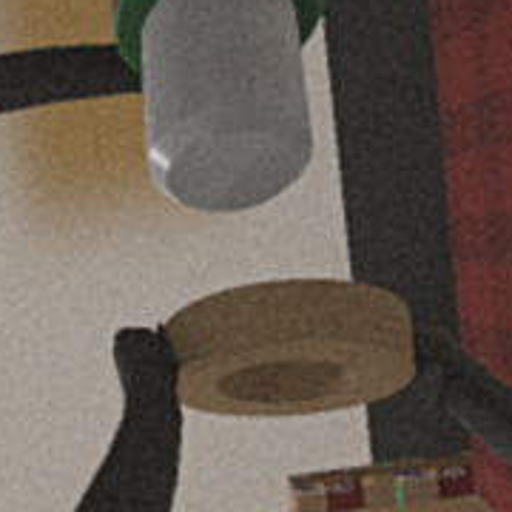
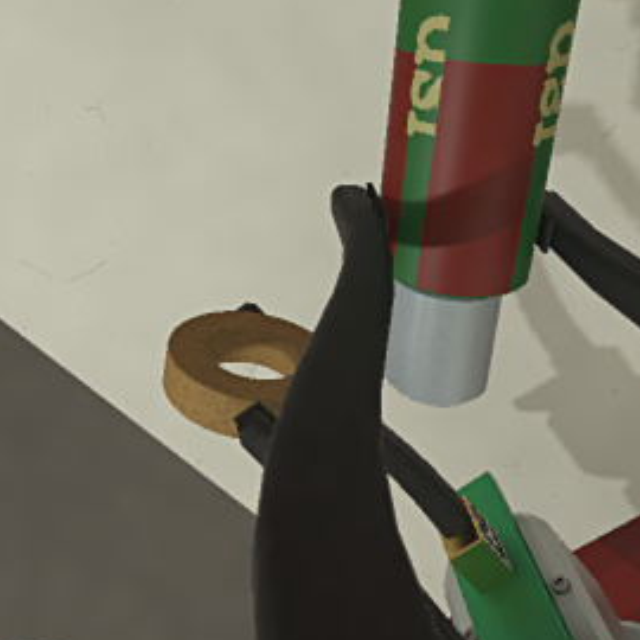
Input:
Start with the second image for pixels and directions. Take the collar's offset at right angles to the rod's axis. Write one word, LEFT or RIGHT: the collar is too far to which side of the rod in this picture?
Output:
LEFT

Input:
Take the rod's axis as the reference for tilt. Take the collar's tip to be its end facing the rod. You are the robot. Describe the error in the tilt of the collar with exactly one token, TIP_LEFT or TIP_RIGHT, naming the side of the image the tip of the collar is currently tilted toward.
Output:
TIP_RIGHT

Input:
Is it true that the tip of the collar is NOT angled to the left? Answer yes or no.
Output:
yes

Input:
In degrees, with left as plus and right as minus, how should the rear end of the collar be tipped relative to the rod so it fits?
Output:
-7°

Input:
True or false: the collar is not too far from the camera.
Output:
False

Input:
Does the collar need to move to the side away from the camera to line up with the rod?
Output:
No

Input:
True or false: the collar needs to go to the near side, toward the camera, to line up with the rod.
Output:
True
